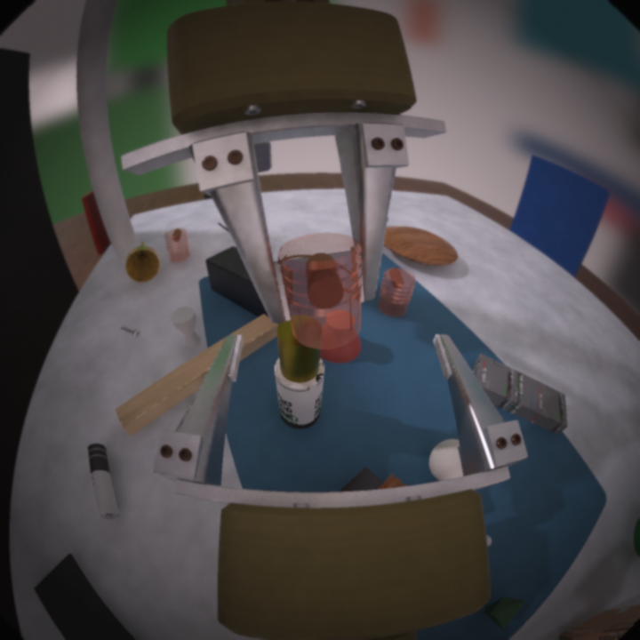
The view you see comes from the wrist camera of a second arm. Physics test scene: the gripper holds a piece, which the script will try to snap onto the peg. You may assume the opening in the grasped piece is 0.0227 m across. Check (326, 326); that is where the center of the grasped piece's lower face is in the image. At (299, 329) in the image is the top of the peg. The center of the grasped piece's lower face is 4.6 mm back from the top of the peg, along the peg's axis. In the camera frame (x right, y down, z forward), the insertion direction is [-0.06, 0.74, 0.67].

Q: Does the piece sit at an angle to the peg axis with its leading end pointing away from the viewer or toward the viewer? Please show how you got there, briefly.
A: Leading end at (326, 326)
30 mm back along its center line: (320, 265)
If it were straight, that would be at (332, 267)
The difference has a component of 2.6 px away from the viewer
At about 1.29 px/mm, that's 2.6 / 1.29 = 2.0 mm
Its upper end leans asin(2.0 / 30) = 4° that way, so its leading end points toward the viewer
Answer: toward
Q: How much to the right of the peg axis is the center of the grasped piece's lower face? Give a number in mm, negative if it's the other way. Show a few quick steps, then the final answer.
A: Leading end at (326, 326), peg at (299, 329)
Gap along the axis ≈ 4.6 mm
Pushed straight on, it lands at (325, 333)
Its miss has a component of 26.4 px to the right
Scale that way ≈ 2.18 px/mm
Offset = 26.4 / 2.18 = 12.1 mm
Answer: 12.1
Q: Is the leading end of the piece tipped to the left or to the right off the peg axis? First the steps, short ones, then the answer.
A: Leading end at (326, 326)
30 mm back along its center line: (320, 265)
If it were straight, that would be at (332, 267)
The difference has a component of 11.4 px to the left
At about 2.63 px/mm, that's 11.4 / 2.63 = 4.3 mm
Its upper end leans asin(4.3 / 30) = 8° that way, so its leading end points to the right
Answer: right
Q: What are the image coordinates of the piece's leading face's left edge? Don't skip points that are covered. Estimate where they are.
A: (292, 328)
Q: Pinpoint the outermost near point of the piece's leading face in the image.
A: (326, 349)
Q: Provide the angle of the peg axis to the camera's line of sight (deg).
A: 47
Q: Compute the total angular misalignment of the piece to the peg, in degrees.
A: 9
